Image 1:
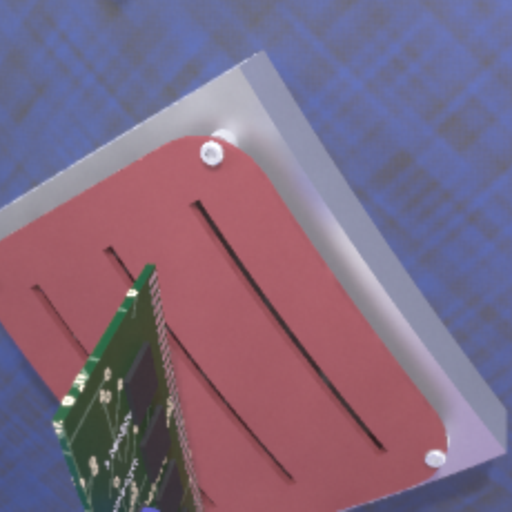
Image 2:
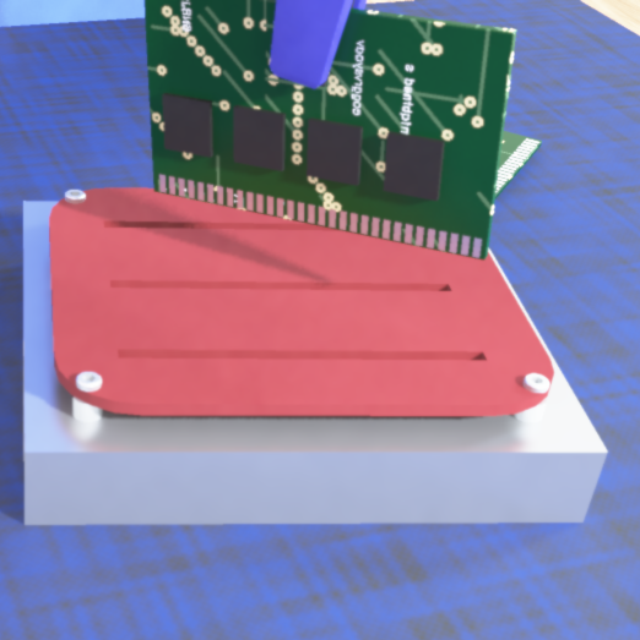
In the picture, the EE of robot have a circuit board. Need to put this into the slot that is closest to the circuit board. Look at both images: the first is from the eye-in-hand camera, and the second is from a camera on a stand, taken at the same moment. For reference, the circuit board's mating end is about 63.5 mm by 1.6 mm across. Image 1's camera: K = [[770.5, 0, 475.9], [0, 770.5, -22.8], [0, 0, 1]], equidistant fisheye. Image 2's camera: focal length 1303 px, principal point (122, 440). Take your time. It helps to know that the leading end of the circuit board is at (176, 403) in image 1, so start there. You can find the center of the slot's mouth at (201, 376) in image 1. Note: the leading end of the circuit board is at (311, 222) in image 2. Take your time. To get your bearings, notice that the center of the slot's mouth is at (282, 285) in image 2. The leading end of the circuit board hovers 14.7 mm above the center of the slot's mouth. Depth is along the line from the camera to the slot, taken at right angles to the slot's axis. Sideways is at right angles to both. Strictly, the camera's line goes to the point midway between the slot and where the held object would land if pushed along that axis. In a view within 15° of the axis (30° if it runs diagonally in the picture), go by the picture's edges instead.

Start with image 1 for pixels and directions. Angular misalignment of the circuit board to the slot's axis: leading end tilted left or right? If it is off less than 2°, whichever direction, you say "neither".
left
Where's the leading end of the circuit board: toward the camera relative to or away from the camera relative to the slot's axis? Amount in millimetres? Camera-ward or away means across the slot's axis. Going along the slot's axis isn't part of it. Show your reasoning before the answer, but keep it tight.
Image 1: leading end at (176, 403), slot at (201, 376)
Image 2: leading end at (311, 222), slot at (282, 285)
Let g be the gap along the axis, d the offset away from image 1's camera, and s the offset to the right in image 1
s ≈ -1.5 mm
In image 1 it looks 7.0 mm out along the axis: 0.67 g + 0.74 d = 7.0
In image 2 it looks 3.6 mm across the axis (right is positive): -0.66 d - 0.75 s = 3.6
Solving: g = 14.6 mm, d = -3.8 mm
So: toward, 3.8 mm
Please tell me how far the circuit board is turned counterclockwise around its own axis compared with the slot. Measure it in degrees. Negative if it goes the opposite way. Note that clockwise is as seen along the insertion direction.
-33
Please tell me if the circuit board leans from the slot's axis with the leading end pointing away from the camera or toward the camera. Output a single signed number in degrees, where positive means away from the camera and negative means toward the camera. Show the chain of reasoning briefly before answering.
If it were straight, the circuit board would be seen about 45° from end-on
It's seen about 47° from end-on
Its back end leans 47 - 45 = 2° away from the camera, so its leading end points toward the camera
So: -2
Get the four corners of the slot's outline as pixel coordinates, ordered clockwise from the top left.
(102, 250), (111, 245), (297, 482), (287, 485)
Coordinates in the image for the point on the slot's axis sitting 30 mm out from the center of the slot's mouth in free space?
(146, 469)
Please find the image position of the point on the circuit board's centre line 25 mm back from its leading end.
(136, 500)
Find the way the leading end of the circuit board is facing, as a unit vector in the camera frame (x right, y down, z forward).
[-0.04, -0.20, 0.98]
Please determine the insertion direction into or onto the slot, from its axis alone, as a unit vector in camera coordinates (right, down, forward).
[0.02, -0.11, 0.99]
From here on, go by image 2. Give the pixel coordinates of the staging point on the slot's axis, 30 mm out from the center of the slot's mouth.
(303, 136)
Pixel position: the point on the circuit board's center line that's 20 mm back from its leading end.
(314, 118)
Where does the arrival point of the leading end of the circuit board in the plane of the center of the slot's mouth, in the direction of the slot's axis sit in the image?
(300, 293)
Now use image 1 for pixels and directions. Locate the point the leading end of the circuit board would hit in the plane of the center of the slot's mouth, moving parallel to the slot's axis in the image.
(201, 361)
